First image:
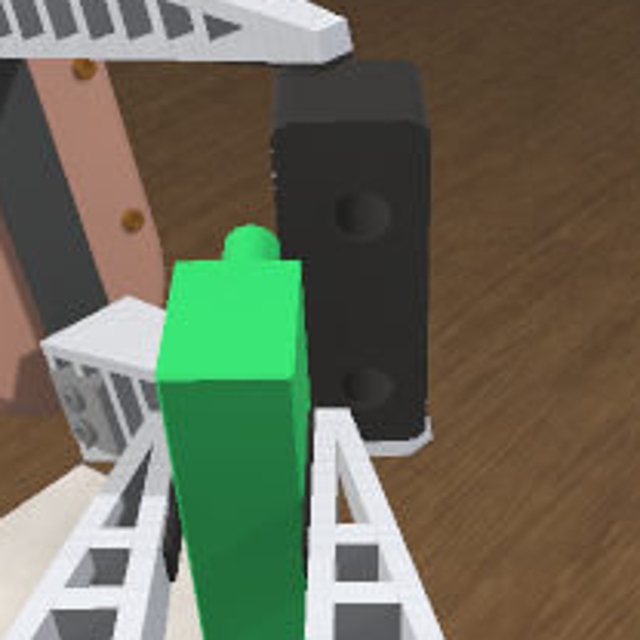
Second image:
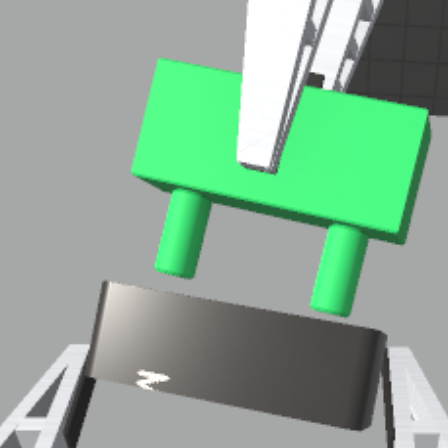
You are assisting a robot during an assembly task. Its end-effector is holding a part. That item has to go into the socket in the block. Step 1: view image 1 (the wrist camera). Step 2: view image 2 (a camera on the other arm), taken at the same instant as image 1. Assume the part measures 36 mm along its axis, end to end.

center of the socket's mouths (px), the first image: [363, 307]
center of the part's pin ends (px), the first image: [261, 330]
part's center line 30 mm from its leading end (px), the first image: [247, 486]
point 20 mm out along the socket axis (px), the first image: [368, 396]
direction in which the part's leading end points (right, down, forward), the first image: [-0.03, -0.68, 0.73]
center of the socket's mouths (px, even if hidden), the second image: [257, 310]
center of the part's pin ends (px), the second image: [250, 294]
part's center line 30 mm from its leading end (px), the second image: [290, 131]
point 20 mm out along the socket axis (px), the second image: [276, 211]
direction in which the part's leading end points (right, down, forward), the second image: [-0.24, 0.97, 0.02]
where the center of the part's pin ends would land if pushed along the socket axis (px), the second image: [247, 305]
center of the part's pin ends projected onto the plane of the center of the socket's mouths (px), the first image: [261, 322]
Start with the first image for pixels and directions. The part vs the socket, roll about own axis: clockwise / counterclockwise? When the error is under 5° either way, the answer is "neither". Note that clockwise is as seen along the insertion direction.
neither
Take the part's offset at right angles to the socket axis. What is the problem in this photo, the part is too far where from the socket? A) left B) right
A
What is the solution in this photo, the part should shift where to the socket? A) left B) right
B
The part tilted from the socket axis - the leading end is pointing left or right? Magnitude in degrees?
right, 1°
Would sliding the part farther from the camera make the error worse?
Yes
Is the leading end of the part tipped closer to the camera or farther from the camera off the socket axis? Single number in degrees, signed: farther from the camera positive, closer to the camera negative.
-4
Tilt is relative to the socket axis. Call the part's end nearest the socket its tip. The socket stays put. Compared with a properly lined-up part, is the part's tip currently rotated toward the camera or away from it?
The tip is rotated 4° toward the camera.
